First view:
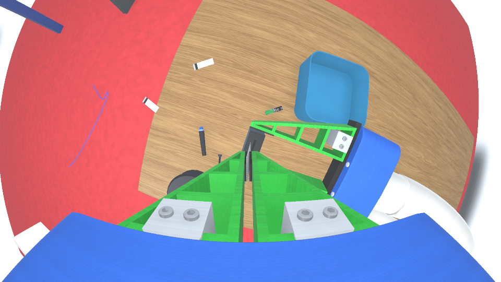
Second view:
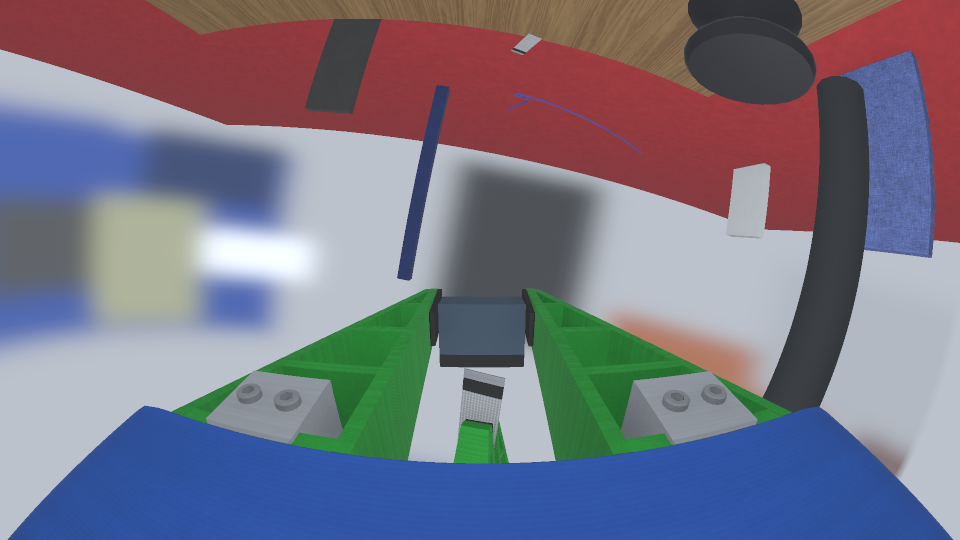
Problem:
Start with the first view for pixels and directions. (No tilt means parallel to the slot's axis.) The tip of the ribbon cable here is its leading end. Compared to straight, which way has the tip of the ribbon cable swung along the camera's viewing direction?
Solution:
Away from the camera

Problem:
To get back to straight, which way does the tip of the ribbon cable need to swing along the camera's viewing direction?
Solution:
Toward the camera

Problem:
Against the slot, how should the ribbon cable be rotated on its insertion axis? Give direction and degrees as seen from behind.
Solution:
Clockwise 18°

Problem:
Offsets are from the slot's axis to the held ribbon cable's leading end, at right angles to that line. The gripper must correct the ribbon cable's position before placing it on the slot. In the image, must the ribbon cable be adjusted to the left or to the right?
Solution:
To the right

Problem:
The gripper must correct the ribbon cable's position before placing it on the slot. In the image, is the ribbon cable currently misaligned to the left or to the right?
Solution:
To the left

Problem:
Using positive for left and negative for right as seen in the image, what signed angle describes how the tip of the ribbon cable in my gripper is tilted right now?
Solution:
-3°
